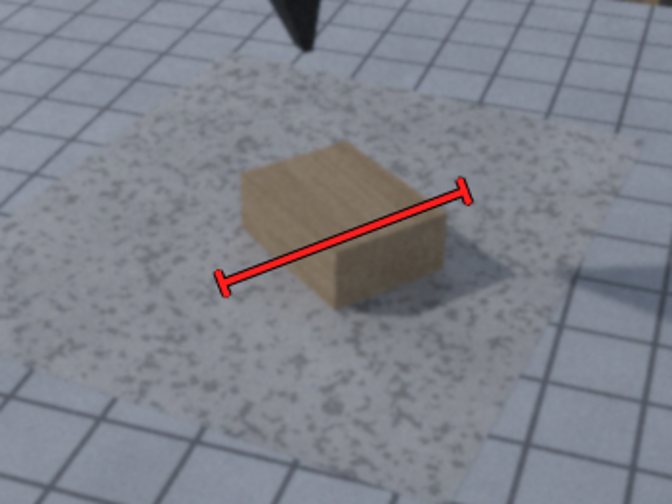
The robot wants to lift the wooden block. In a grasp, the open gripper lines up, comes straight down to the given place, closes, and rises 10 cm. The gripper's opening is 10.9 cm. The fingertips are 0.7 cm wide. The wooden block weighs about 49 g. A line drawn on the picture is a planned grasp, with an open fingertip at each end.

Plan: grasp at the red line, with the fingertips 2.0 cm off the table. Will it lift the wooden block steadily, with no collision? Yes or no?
Yes
